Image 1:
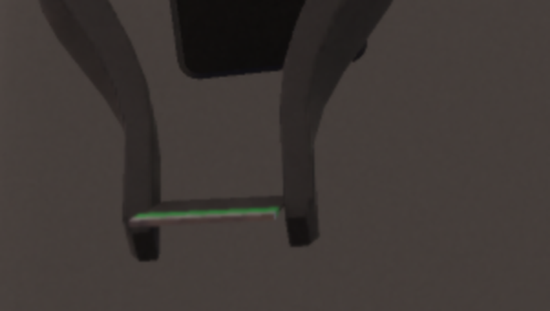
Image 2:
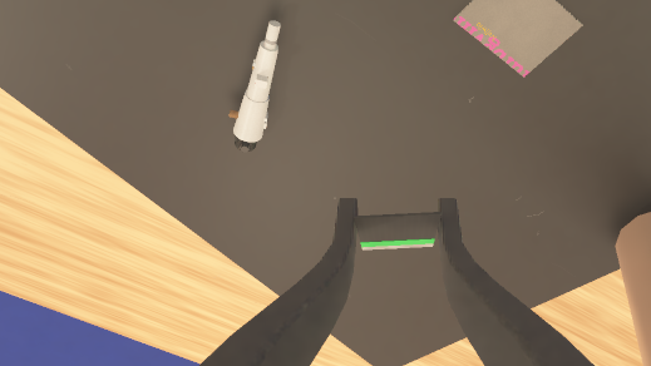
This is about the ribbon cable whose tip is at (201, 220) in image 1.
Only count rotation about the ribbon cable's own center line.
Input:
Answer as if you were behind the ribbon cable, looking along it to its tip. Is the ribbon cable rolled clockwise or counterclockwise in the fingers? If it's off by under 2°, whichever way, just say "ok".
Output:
Counterclockwise

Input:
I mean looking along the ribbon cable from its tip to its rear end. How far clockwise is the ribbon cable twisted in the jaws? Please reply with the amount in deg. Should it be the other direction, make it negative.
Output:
3

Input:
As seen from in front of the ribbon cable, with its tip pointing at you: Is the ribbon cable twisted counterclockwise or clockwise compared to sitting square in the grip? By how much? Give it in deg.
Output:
Clockwise, 3°
